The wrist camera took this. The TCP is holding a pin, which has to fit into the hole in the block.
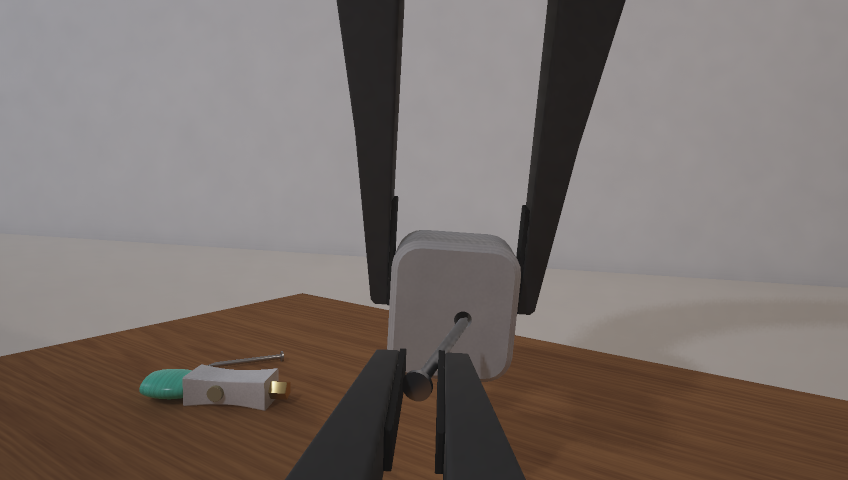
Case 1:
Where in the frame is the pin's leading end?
[466, 318]
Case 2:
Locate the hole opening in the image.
[462, 320]
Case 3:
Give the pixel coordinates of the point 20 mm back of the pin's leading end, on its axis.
[443, 349]
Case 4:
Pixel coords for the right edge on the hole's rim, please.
[471, 319]
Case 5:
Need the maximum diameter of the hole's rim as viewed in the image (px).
18 px
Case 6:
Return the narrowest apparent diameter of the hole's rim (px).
17 px
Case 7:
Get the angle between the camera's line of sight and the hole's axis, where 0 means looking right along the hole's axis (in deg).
20°
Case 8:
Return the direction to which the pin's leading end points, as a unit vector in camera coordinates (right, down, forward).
[0.30, -0.20, 0.93]
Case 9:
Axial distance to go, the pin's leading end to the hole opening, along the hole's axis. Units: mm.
9.2 mm
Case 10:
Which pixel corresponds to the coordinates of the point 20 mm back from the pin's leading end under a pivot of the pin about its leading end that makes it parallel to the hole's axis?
[470, 351]
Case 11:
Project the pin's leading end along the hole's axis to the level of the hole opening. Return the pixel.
[465, 306]
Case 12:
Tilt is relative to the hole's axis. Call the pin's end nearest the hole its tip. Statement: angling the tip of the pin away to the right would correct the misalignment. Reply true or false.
false
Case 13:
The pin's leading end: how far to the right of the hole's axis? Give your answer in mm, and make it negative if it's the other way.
0.9
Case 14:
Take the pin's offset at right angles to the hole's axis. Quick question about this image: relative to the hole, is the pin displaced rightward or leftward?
It's displaced rightward.
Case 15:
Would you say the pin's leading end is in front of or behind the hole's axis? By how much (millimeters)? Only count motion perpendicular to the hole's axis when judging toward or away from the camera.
In front, 3.6 mm
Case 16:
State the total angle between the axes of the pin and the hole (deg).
16°
